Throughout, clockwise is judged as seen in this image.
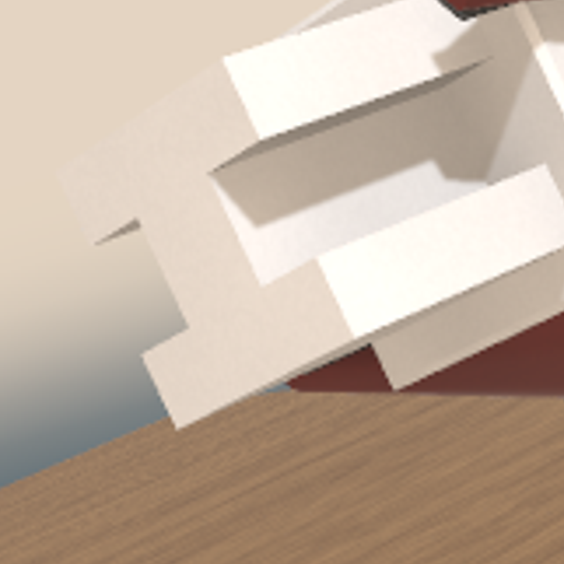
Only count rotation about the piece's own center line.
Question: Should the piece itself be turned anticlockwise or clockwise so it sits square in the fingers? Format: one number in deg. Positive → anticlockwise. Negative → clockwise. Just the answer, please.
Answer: 30
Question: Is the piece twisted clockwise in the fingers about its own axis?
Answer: yes
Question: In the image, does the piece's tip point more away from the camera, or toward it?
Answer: toward
